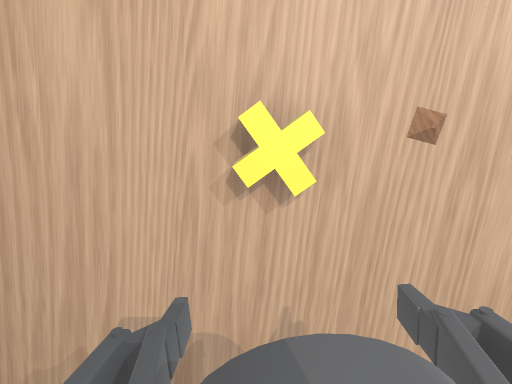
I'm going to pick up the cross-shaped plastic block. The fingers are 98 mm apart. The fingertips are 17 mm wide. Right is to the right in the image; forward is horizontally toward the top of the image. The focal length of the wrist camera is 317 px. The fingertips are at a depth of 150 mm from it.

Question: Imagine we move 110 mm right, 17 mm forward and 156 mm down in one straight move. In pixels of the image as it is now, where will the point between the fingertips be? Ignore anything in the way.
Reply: (393, 196)

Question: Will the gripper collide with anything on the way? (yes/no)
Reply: no

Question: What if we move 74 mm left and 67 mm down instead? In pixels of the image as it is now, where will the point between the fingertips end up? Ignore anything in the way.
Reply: (174, 250)

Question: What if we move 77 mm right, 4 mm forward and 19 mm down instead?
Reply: (434, 280)

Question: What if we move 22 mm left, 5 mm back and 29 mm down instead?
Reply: (247, 286)

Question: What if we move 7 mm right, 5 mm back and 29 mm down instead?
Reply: (299, 286)

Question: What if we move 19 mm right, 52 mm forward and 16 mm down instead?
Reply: (331, 192)

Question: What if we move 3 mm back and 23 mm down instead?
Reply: (288, 287)

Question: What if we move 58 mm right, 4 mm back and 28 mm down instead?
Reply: (390, 285)
